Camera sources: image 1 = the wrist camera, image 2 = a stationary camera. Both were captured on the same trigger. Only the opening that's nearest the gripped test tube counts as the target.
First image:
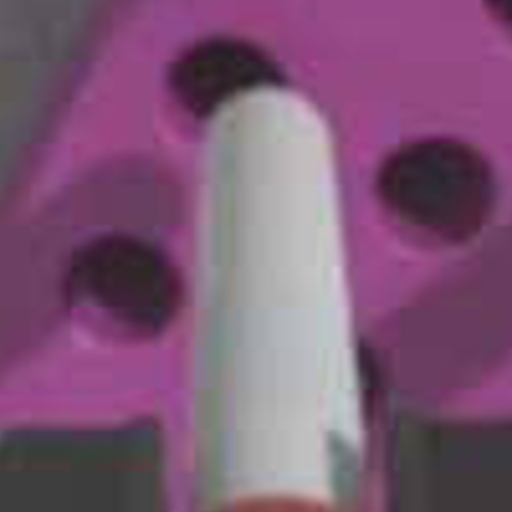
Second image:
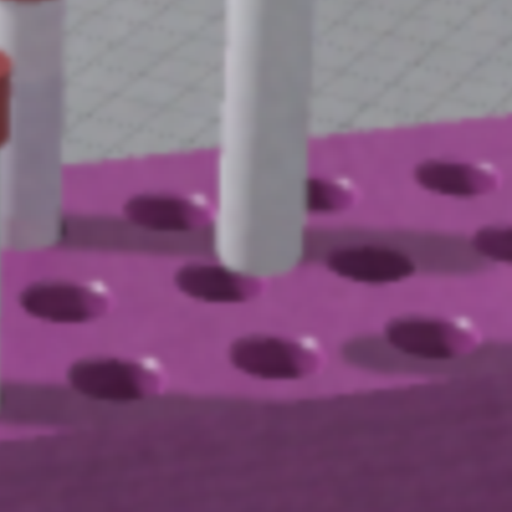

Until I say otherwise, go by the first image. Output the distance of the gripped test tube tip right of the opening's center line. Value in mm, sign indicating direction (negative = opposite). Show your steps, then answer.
Tip at (266,145), opening at (222,99)
Gap along the axis ≈ 11.7 mm
Pushed straight in, it lands at (264,98)
Its miss has a component of 42.3 px right
Scale that way ≈ 11.81 px/mm
Offset = 42.3 / 11.81 = 3.6 mm
Answer: 3.6
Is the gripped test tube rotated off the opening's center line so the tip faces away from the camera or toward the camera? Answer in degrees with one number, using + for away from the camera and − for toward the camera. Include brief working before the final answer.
Tip at (266,145)
50 mm back along its center line: (274,435)
If it were straight, that would be at (276,435)
The difference has a component of 0.0 px away from the camera
At about 15.24 px/mm, that's 0.0 / 15.24 = 0.0 mm
Its back end leans asin(0.0 / 50) = 0° that way
Answer: 0
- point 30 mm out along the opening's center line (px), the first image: (219,234)
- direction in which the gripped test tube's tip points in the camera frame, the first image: [0.04, -0.30, 0.95]
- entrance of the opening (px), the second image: (277,355)
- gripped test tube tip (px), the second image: (259,258)
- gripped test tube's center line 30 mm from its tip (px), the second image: (271,27)
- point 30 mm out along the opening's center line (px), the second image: (288,128)
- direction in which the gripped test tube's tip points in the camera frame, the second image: [-0.04, 0.91, 0.41]
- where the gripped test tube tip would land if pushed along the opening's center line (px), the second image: (254,344)
